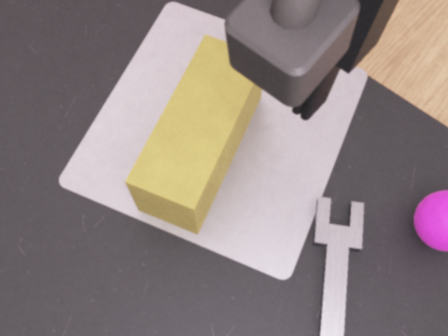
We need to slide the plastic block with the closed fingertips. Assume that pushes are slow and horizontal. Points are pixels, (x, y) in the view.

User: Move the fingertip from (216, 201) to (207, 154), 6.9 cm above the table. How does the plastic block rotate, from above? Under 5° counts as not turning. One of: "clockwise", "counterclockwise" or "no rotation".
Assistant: clockwise
